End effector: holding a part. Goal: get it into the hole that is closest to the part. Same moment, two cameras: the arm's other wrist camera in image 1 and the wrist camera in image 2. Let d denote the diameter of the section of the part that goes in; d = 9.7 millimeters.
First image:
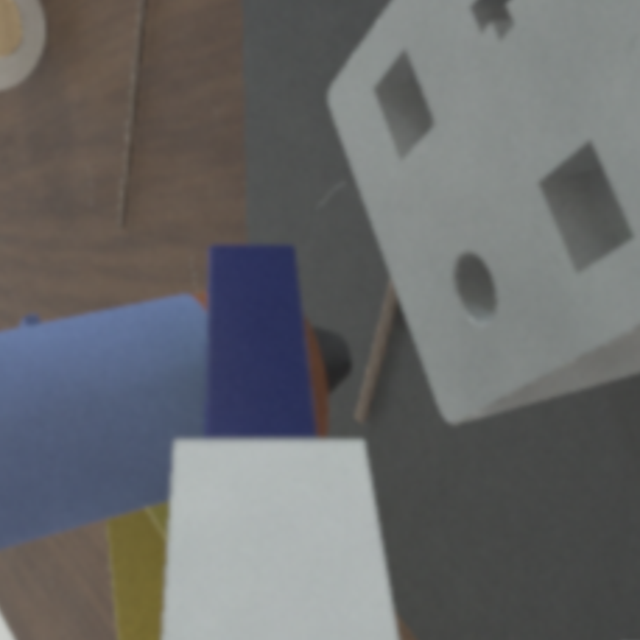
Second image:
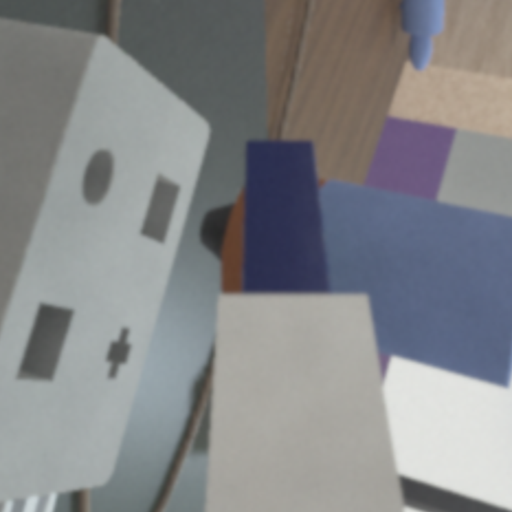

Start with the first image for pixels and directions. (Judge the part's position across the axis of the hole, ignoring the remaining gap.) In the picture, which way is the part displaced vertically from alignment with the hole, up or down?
Down
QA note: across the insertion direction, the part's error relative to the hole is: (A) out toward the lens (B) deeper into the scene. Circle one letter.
A
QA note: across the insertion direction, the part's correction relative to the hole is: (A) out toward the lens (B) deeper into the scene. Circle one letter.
B
